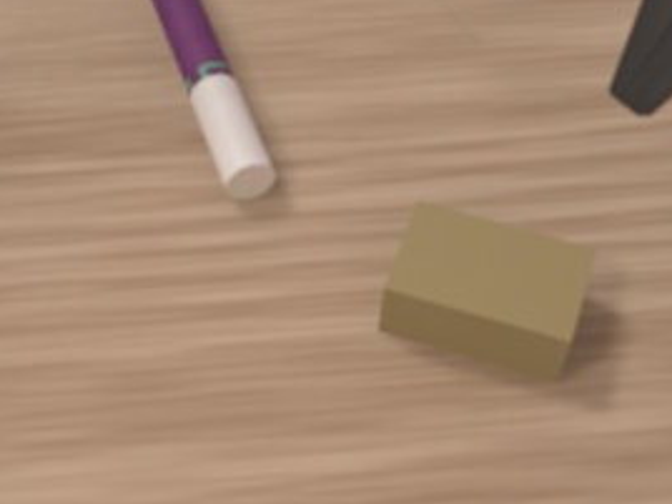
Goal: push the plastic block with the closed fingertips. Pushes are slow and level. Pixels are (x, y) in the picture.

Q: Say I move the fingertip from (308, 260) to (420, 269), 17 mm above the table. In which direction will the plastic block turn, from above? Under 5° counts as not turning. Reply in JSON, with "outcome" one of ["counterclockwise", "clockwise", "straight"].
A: {"outcome": "straight"}
